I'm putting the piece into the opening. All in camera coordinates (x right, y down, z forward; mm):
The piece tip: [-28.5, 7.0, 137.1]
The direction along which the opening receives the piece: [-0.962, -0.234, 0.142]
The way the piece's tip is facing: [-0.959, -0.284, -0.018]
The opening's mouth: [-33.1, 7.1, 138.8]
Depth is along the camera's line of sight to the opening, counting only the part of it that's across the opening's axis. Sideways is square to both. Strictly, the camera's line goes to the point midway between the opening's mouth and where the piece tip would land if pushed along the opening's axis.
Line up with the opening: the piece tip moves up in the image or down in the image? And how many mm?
down, 1.1 mm

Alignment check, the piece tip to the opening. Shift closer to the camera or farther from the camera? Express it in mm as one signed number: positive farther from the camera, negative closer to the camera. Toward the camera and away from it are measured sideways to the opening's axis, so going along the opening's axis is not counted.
1.2

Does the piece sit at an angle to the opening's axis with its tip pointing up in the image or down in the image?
up

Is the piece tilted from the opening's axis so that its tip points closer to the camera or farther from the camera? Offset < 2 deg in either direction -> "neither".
closer
